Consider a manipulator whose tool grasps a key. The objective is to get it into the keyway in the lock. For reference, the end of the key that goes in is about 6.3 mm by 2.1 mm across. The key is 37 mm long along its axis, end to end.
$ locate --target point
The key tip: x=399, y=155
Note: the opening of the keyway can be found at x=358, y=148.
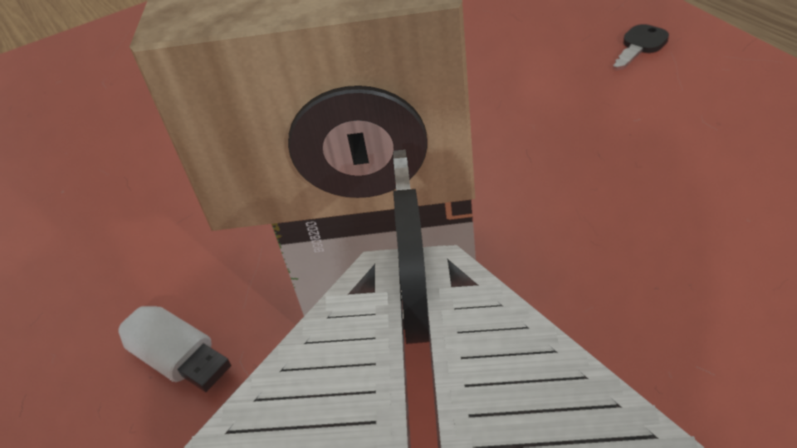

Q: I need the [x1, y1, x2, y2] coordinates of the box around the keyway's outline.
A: [346, 131, 369, 165]
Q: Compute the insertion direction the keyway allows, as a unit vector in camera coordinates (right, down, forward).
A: [-0.05, -0.71, 0.70]
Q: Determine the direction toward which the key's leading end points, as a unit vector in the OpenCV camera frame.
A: [-0.05, -0.60, 0.80]
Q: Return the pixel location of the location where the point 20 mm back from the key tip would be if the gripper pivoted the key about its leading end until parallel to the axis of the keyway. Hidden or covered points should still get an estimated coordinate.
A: x=406, y=243
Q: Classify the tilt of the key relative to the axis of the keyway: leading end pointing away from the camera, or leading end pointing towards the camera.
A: Away
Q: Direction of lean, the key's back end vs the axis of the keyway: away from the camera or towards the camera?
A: Towards
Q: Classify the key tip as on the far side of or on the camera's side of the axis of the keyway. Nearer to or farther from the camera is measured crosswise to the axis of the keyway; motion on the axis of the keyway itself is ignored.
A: Camera's side
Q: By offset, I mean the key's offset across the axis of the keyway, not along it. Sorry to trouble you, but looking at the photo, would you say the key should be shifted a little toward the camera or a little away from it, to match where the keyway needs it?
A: away
